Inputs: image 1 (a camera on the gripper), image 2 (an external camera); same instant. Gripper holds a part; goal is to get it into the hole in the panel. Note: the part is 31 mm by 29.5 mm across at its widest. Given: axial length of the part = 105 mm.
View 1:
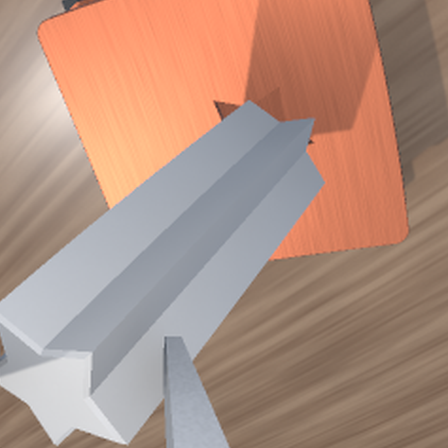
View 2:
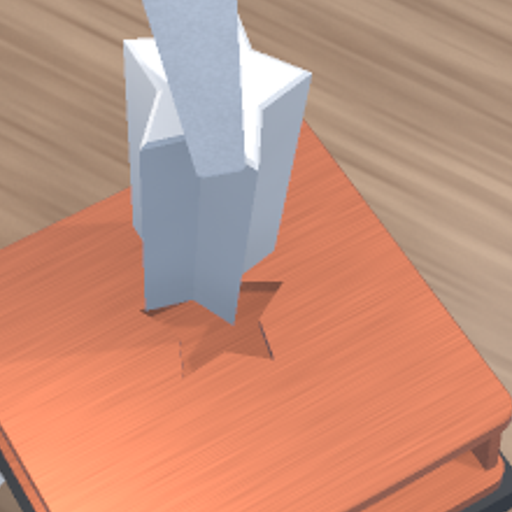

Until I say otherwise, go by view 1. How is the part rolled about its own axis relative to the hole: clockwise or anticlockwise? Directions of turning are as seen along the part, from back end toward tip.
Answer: clockwise

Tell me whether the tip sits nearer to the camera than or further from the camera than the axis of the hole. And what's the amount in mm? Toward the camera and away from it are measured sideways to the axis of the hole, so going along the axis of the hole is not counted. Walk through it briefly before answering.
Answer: View 1: tip at (277, 149), hole at (257, 135)
View 2: tip at (199, 261), hole at (216, 315)
Let g be the gap along the axis, d the offset away from view 1's camera, and s the offset to the right in view 1
s ≈ 6.2 mm
In view 1 it looks 2.7 mm out along the axis: 0.37 g + 0.93 d - 0.04 s = 2.7
In view 2 it looks 12.2 mm out along the axis: 0.52 g + 0.01 d + 0.86 s = 12.2
Solving: g = 13.2 mm, d = -2.1 mm
=> nearer, 2.1 mm

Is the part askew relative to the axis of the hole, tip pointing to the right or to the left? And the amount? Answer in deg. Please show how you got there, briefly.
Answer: Tip at (277, 149)
50 mm back along its center line: (197, 231)
If it were straight, that would be at (265, 237)
The difference has a component of 68.6 px to the left
At about 4.59 px/mm, that's 68.6 / 4.59 = 14.9 mm
Its back end leans asin(14.9 / 50) = 17° that way, so its tip points to the right
=> right, 17°

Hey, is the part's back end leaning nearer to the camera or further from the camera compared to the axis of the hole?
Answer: further

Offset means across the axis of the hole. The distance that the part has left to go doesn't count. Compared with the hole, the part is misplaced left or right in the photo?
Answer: Right

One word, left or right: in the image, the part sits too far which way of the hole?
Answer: right
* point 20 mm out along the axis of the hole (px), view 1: (252, 161)
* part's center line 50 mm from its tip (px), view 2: (205, 189)
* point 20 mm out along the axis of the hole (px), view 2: (210, 267)
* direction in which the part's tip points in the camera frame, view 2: [-0.11, 0.26, 0.96]
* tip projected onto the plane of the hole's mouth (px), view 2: (204, 293)
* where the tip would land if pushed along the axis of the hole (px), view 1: (279, 133)
